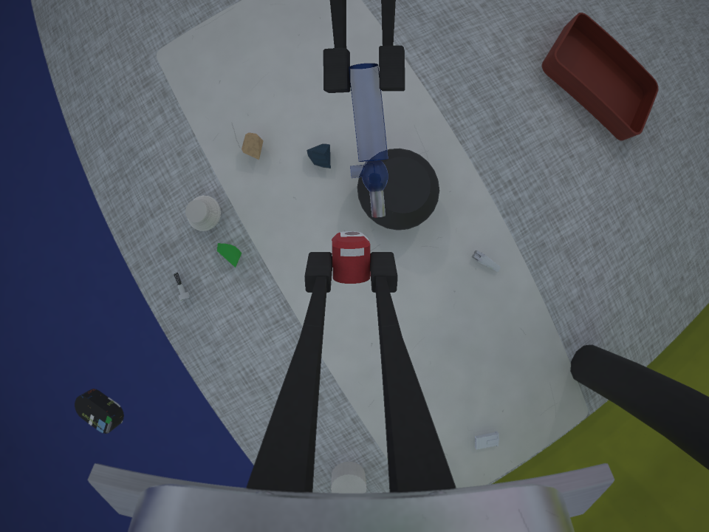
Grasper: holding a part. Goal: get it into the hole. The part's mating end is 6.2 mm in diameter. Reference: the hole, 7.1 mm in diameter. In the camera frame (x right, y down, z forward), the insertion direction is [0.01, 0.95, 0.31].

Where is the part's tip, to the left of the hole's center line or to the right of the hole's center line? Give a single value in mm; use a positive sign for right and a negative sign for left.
+12.1
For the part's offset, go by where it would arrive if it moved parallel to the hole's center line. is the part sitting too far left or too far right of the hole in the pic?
too far right
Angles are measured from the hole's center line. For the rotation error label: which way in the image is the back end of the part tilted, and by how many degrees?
Left, 5.3°
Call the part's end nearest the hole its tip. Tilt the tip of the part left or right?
Left
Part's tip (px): (378, 216)
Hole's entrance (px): (352, 233)
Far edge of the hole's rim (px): (352, 231)
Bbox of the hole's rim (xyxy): [344, 231, 360, 235]
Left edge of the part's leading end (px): (371, 216)
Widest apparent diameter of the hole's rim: 15 px
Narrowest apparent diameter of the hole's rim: 3 px
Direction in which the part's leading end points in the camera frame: [0.11, 0.95, 0.31]
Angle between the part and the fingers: 5.3°
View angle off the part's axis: 79.1°
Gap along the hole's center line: 8.6 mm
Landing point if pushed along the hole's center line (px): (378, 234)
